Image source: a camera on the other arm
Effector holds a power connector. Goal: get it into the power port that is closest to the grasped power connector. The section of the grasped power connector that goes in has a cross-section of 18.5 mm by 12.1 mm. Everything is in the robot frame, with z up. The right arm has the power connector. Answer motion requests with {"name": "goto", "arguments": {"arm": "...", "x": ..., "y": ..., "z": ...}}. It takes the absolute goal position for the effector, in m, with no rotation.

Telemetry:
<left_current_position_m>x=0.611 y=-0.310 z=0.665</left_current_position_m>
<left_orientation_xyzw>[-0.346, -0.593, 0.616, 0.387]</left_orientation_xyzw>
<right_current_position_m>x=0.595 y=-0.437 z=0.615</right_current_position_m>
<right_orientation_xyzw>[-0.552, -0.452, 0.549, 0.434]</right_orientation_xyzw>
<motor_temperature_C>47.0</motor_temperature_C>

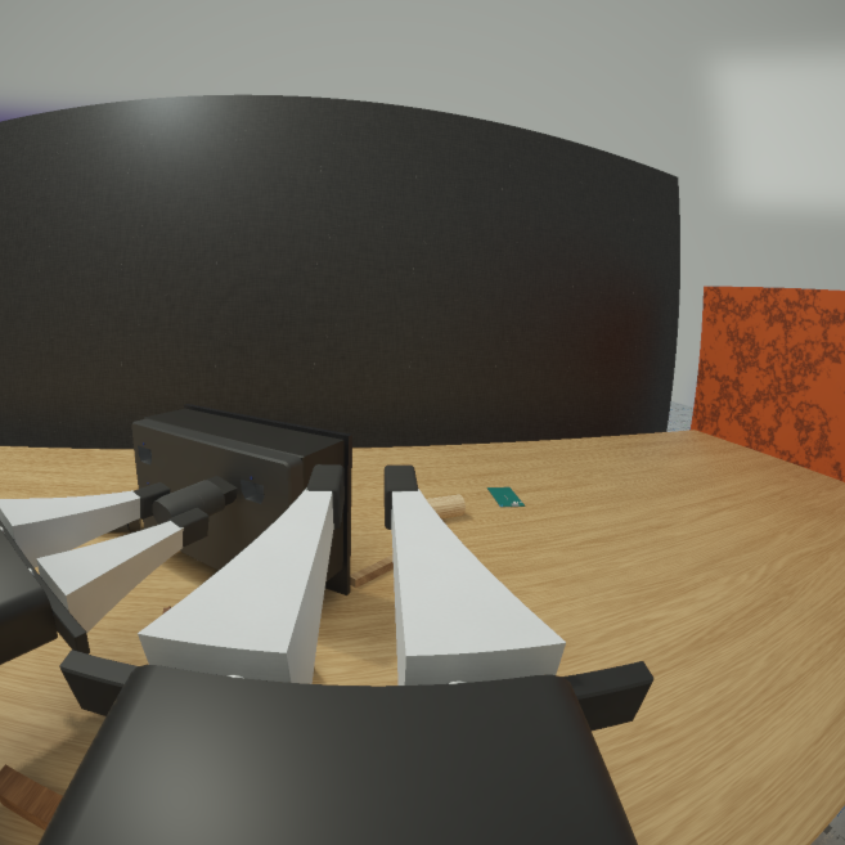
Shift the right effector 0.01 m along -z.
{"name": "goto", "arguments": {"arm": "right", "x": 0.595, "y": -0.437, "z": 0.605}}
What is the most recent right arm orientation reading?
[-0.552, -0.452, 0.549, 0.434]
